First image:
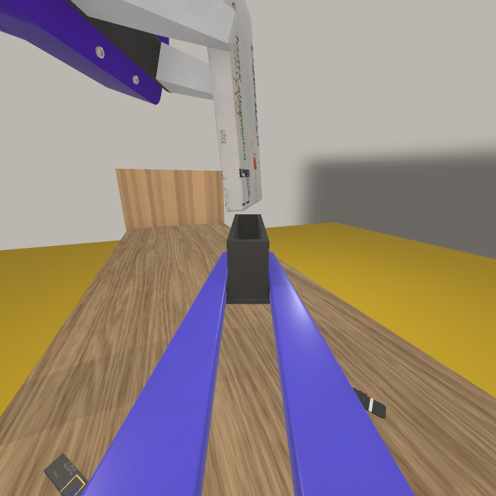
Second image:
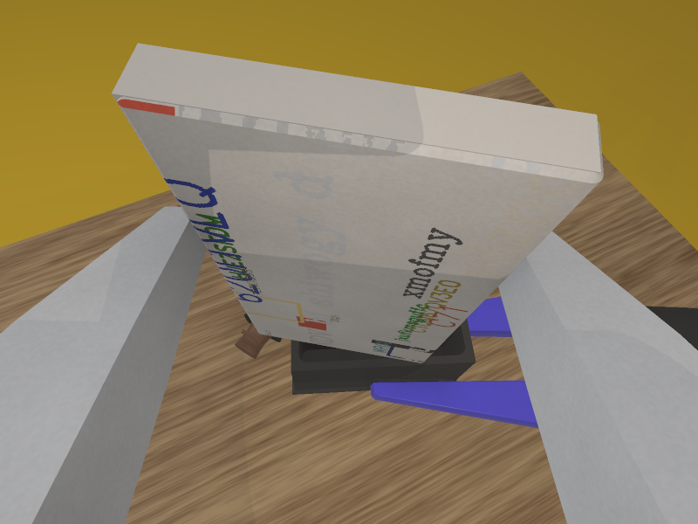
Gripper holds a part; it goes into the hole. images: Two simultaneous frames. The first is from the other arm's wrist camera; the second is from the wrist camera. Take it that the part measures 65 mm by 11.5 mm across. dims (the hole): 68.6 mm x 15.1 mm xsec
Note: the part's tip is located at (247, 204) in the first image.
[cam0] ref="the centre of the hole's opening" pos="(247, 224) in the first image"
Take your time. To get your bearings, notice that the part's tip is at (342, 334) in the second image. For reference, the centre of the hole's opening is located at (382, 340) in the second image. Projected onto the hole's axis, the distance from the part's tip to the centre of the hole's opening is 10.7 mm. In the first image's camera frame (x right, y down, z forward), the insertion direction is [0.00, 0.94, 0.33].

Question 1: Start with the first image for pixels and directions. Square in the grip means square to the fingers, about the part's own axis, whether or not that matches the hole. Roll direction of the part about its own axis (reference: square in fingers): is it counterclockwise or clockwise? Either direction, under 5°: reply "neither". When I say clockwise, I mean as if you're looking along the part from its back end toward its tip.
clockwise

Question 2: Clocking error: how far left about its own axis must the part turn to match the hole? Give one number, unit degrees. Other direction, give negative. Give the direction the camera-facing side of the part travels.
-13

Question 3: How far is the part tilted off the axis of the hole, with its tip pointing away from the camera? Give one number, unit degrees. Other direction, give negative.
-2

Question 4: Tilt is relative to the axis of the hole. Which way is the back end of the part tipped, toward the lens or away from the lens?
Away from the lens

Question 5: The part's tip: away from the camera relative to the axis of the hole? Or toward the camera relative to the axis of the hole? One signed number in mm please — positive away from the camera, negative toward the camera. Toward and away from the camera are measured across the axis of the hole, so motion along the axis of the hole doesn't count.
16.8

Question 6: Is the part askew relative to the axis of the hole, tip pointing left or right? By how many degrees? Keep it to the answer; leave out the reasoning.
5° right

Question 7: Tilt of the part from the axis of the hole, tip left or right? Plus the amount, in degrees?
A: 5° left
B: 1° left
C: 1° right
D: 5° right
D
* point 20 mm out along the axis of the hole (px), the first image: (247, 193)
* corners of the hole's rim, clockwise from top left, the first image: (238, 214), (257, 214), (262, 239), (233, 239)
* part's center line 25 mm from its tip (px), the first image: (244, 168)
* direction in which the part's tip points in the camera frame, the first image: [0.08, 0.95, 0.31]
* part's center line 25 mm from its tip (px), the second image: (344, 316)
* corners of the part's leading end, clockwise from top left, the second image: (265, 308), (425, 337), (423, 361), (259, 331)
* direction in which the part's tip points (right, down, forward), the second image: [-0.03, 0.40, 0.91]
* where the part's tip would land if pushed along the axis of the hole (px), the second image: (341, 343)
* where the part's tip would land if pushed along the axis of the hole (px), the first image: (247, 219)

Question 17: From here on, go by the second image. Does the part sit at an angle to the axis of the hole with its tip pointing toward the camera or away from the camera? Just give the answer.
away

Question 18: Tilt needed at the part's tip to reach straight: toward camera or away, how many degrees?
Toward, 5°

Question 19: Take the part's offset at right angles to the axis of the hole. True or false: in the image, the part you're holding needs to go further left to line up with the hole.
False

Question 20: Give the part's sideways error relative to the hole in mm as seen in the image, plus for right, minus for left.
-15.9 mm
